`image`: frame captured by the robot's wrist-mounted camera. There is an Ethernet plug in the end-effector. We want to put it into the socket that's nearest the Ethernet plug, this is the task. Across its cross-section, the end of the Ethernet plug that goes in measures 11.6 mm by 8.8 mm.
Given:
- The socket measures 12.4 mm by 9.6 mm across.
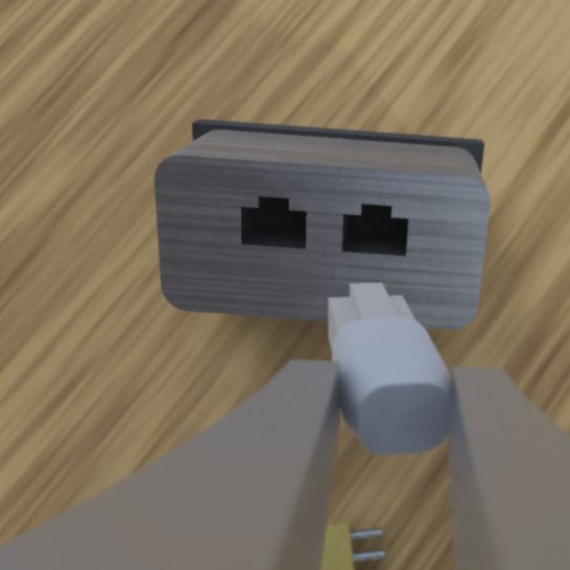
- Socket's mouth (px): (374, 235)
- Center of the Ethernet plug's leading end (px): (365, 315)
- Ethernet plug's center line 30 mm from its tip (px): (400, 406)
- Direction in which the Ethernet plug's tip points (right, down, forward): [-0.18, -0.41, 0.90]
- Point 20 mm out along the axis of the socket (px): (369, 268)
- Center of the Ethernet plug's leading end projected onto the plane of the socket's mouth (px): (373, 259)
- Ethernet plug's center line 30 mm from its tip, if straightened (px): (351, 407)

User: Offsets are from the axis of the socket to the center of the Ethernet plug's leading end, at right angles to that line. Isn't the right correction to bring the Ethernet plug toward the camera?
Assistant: Yes

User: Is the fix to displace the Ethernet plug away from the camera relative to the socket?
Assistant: No

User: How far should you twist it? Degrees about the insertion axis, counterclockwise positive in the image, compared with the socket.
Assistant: -2

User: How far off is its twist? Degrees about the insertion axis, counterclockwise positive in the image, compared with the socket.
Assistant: +2

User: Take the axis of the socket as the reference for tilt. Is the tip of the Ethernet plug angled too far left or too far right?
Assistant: Too far left

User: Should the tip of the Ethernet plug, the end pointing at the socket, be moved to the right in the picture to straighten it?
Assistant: Yes
